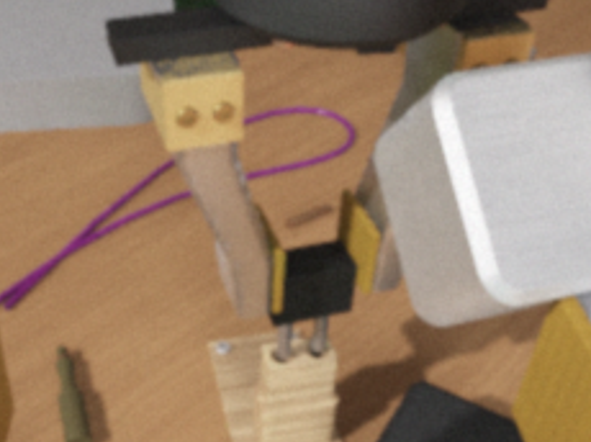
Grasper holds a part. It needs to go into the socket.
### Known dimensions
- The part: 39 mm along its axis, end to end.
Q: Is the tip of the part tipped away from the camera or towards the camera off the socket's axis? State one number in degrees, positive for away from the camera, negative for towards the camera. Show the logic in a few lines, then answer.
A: If it were straight, the part would be seen about 43° from end-on
It's seen about 43° from end-on
Its upper end leans 43 - 43 = 0°
So: 0
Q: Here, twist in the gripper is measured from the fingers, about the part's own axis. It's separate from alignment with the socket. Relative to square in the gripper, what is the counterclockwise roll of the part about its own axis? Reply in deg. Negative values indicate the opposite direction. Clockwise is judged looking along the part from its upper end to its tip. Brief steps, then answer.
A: Across its tip, its midline runs from [277, 355] to [324, 345]
Square in the fingers, that would run from [277, 355] to [324, 345]
So it's rolled about 0°
So: 0
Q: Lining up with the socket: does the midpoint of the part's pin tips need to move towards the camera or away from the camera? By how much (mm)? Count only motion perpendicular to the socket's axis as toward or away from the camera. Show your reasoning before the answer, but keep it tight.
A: Tip at [301, 350], socket at [299, 351]
Gap along the axis ≈ 2.5 mm
Pushed straight in, it lands at [300, 355]
Its miss has a component of 3.9 px towards the camera
Scale that way ≈ 2.25 px/mm
Offset = 3.9 / 2.25 = 1.7 mm
So: 1.7 mm away
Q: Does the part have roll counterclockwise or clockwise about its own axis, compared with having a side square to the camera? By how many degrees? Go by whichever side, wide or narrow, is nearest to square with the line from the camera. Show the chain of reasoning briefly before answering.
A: Across its tip, its midline runs from [277, 355] to [324, 345]
Square to the camera, that would run from [276, 347] to [326, 352]
So it's rolled about 24° counterclockwise
So: 24° counterclockwise
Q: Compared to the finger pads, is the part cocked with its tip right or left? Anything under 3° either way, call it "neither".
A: neither
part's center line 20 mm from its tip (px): [305, 306]
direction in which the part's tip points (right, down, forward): [0.01, 0.74, 0.68]
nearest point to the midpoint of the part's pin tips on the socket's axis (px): [300, 346]
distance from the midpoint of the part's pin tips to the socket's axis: 1.8 mm
